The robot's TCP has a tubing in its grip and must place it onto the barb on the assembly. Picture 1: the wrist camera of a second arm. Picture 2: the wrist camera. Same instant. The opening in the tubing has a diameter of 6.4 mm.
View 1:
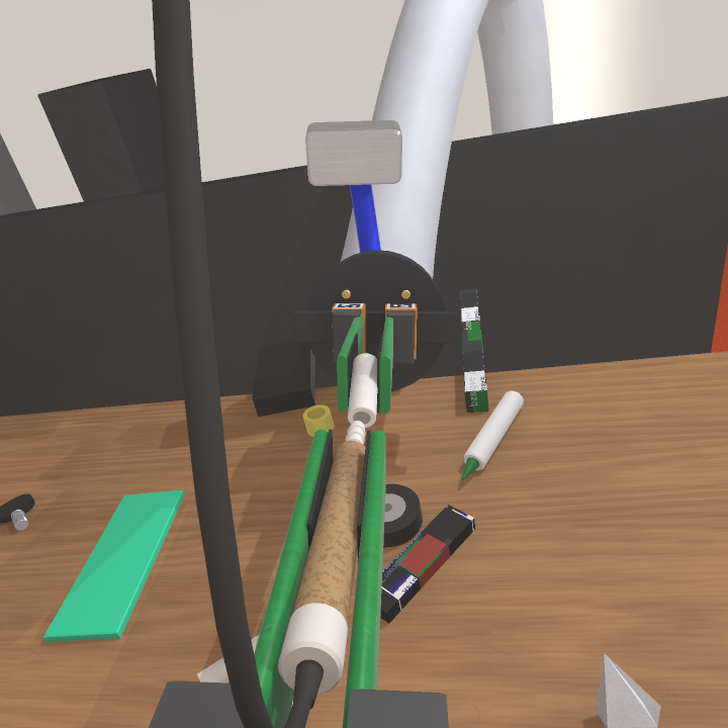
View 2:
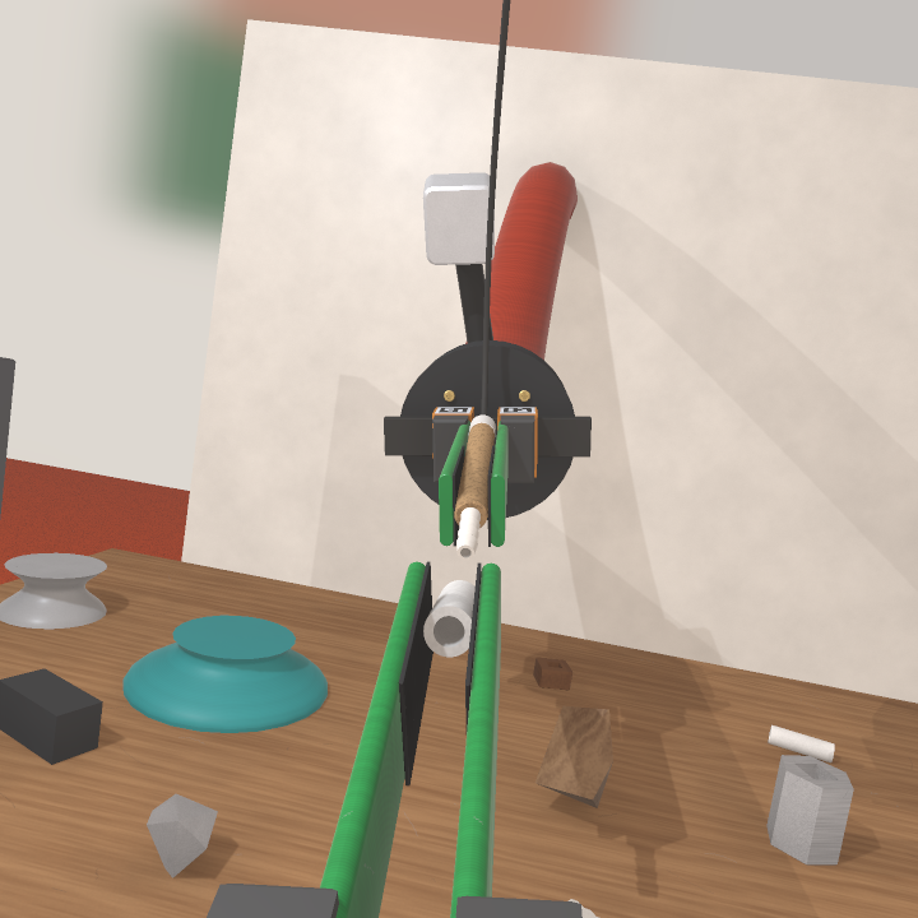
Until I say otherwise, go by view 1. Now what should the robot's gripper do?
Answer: Tilt the tubing's rear end 4° right and 21° farther from the camera, pivoting on its leading end. Shift the tubing 0.9 mm left and 3.5 mm closer to the camera. Then slide it straight on.
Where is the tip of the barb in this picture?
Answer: (357, 427)
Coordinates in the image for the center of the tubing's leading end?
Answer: (361, 418)
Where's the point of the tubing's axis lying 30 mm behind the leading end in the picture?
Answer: (365, 368)
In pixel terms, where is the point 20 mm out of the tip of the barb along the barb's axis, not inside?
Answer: (361, 407)
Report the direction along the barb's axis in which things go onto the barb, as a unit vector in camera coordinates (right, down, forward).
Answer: [-0.06, 0.26, -0.96]
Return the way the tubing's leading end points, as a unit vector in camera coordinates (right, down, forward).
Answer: [-0.05, 0.60, -0.80]
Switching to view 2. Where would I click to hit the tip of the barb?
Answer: (465, 552)
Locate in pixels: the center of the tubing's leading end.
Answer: (460, 600)
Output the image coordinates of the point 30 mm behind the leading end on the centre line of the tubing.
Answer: (450, 628)
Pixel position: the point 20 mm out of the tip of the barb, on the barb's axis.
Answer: (460, 592)
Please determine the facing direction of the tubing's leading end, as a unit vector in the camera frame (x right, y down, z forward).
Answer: [0.07, 0.00, 1.00]
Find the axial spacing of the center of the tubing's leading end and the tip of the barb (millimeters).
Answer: 18.2 mm
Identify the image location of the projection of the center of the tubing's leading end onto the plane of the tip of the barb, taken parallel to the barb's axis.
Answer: (465, 564)
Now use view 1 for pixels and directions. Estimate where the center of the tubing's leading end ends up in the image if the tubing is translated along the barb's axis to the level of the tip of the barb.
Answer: (358, 437)
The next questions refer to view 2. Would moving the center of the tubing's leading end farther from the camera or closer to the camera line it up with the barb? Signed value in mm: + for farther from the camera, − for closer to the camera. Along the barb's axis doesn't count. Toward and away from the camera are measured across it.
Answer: -3.6
